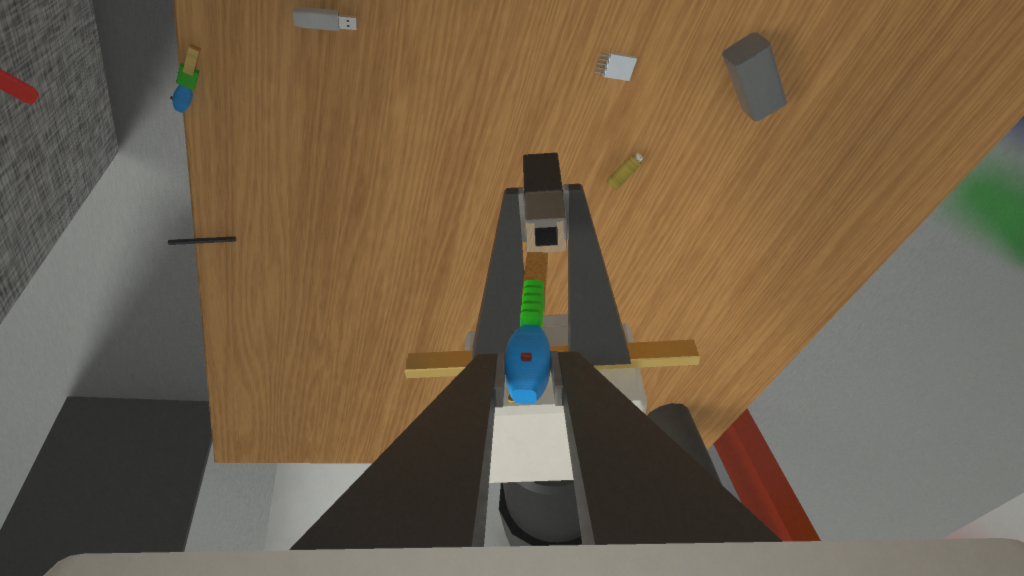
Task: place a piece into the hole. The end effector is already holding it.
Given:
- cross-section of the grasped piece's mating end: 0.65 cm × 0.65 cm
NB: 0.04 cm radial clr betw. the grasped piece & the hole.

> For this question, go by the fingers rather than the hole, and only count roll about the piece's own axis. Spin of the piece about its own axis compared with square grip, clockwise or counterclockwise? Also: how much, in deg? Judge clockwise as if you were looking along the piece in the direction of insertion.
0 degrees

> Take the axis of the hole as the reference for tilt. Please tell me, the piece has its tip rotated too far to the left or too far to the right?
Too far to the right.

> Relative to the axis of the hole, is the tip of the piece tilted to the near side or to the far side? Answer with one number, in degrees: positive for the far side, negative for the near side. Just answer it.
-1

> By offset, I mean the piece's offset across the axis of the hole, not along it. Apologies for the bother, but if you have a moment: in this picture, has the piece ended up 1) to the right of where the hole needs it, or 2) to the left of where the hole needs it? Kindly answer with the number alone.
2

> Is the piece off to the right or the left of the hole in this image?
The left

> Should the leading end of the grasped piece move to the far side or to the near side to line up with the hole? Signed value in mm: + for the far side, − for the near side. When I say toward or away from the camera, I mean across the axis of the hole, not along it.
1.7

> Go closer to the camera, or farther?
Farther.

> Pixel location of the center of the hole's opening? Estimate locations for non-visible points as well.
(546, 236)

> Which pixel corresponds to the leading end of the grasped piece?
(537, 259)

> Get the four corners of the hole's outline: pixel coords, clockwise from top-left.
(534, 228), (557, 227), (557, 245), (535, 246)

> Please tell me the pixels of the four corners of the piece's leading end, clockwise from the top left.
(527, 251), (548, 251), (548, 268), (527, 267)

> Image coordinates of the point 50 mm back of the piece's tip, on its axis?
(525, 391)

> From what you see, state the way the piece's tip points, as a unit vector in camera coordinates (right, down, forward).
[0.09, -0.68, 0.73]

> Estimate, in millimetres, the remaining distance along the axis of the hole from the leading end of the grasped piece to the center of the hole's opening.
14.1 mm

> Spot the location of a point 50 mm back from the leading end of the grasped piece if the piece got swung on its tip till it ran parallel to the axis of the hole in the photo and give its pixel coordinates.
(544, 387)

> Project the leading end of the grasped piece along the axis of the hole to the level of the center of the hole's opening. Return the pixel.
(536, 233)
